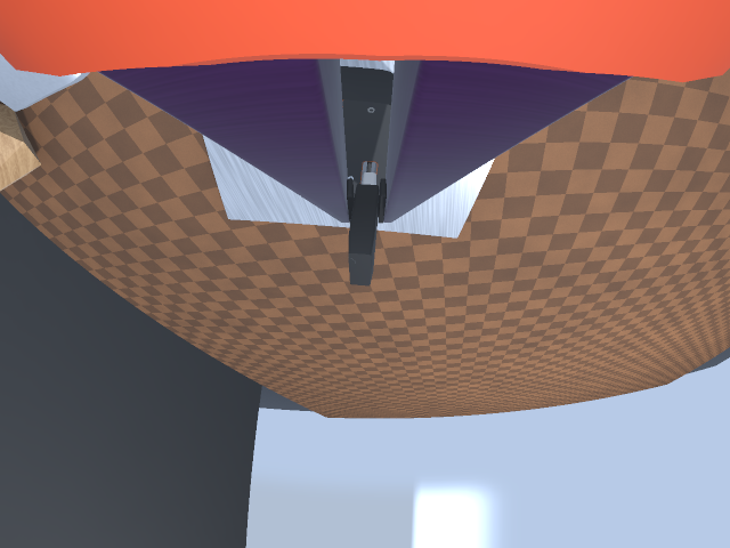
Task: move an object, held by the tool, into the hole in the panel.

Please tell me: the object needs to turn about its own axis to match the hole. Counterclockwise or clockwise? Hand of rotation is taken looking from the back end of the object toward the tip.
Clockwise

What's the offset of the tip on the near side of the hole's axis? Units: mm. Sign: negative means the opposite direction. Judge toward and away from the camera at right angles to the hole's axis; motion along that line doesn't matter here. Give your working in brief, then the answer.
Tip at [369, 185], hole at [368, 175]
Gap along the axis ≈ 4.6 mm
Pushed straight in, it lands at [370, 177]
Its miss has a component of 1.5 px to the far side
Scale that way ≈ 1.97 px/mm
Offset = 1.5 / 1.97 = 0.8 mm
Answer: -0.8

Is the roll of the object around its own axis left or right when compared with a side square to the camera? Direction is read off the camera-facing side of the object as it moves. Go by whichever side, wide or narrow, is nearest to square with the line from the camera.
Left

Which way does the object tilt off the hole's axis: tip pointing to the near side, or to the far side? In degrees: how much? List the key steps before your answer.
If it were straight, the object would be seen about 44° from end-on
It's seen about 42° from end-on
Its back end leans 44 - 42 = 2° to the near side, so its tip points to the far side
Answer: 2 degrees to the far side

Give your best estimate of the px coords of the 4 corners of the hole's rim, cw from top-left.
[363, 161], [377, 162], [373, 189], [360, 188]

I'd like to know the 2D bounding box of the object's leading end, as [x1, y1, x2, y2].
[363, 171, 376, 198]

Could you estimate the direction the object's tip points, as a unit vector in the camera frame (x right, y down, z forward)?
[0.09, -0.83, 0.54]

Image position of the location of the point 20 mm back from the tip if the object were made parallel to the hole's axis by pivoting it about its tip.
[367, 227]
